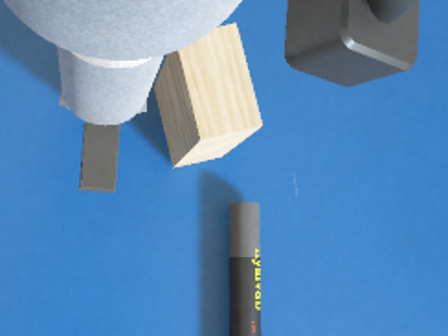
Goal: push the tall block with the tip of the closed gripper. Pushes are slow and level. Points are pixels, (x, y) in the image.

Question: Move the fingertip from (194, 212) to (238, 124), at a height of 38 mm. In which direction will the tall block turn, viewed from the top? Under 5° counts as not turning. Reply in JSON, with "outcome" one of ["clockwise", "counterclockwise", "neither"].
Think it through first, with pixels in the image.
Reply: In the image, it goes mostly up.
The center of mass is at (201, 104). Projected to the push's height, it's at (203, 100).
The push's line passes right of the center of mass.
Pushing up, right of the center of mass, turns it counterclockwise.
Answer: {"outcome": "counterclockwise"}
